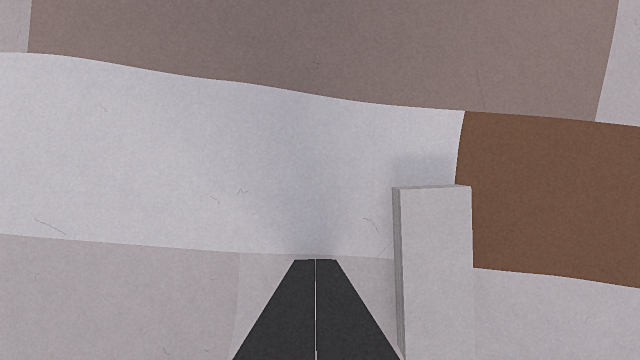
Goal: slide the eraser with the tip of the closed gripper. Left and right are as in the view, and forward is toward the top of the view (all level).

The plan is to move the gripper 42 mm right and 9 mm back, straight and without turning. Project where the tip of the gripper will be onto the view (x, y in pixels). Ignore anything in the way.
(453, 296)

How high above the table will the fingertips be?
5 mm

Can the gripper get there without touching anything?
No.

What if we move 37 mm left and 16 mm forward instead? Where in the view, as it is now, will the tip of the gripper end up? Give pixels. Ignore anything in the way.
(190, 214)
